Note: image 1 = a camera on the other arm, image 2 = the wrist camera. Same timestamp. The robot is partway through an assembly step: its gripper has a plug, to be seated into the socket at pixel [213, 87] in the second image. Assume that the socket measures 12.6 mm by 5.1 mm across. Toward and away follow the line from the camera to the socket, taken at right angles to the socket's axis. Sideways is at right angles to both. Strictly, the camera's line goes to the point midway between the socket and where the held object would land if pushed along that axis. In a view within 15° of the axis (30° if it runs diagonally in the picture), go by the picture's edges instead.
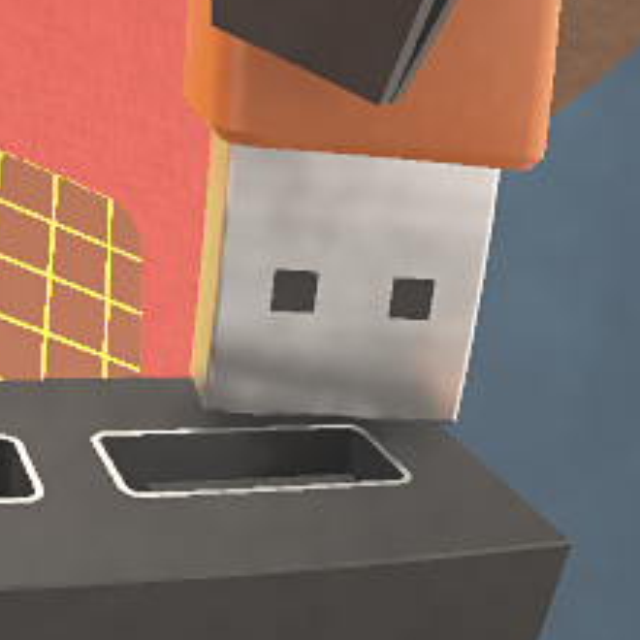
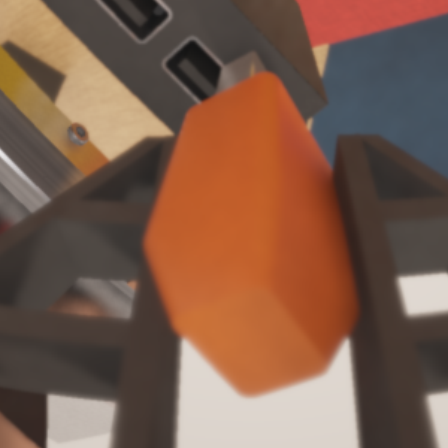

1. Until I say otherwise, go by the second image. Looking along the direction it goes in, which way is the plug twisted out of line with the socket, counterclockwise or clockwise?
It's twisted 13° clockwise out of line.

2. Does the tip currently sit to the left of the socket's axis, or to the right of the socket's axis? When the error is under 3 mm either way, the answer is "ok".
Right

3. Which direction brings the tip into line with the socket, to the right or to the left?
Left

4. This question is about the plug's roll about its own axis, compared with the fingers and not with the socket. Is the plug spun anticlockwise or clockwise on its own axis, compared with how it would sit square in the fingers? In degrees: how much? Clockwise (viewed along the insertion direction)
Anticlockwise, 29°

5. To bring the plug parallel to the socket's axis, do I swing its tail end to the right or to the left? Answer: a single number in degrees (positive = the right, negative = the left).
1

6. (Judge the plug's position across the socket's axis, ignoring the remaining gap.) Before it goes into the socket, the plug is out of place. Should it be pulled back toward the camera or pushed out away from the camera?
Pulled back

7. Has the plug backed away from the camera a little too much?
Yes

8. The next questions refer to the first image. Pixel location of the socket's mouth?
(254, 458)

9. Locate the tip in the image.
(322, 398)

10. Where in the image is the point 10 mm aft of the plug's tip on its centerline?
(352, 181)

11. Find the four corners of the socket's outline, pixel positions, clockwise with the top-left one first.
(95, 436), (355, 427), (409, 480), (130, 495)

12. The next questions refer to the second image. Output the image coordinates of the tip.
(262, 99)

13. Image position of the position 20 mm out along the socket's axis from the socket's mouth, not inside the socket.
(197, 171)

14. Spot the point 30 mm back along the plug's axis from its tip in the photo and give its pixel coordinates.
(257, 258)

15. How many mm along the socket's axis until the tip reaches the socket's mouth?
1.0 mm

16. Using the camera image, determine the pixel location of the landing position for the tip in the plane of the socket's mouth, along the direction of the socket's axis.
(262, 96)

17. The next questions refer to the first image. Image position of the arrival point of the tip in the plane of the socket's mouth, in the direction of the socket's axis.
(318, 419)

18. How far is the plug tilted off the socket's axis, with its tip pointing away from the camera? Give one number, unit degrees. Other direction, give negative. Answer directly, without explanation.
1

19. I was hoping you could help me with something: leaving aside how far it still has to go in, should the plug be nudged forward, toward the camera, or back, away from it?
forward
